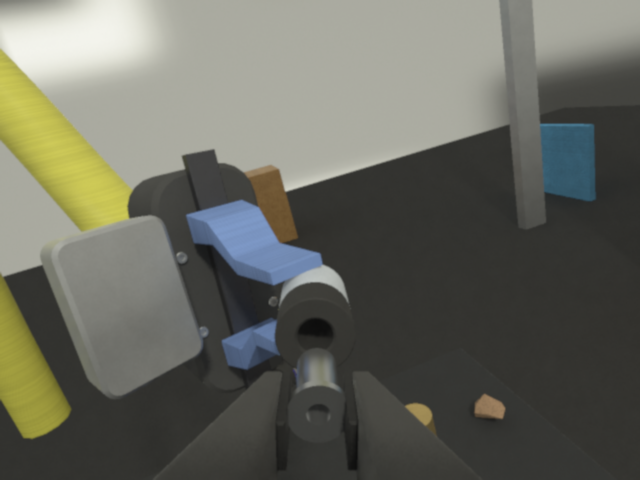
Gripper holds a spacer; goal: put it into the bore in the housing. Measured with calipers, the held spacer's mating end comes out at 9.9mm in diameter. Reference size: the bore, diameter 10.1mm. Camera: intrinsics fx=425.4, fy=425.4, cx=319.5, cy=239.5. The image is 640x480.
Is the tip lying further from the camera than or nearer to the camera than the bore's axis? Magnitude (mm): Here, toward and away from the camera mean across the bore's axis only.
3.1 mm further

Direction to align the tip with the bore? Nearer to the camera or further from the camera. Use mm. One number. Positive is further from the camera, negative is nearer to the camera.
-3.1

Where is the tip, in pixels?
(316, 366)

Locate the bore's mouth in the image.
(315, 336)

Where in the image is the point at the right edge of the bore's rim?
(333, 336)

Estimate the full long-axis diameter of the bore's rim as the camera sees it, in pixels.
37

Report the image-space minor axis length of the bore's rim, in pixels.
34

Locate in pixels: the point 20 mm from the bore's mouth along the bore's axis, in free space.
(317, 374)

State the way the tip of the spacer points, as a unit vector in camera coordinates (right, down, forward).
[-0.03, -0.21, 0.98]

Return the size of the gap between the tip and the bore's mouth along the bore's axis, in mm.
10.4

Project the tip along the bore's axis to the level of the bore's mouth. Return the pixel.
(315, 347)
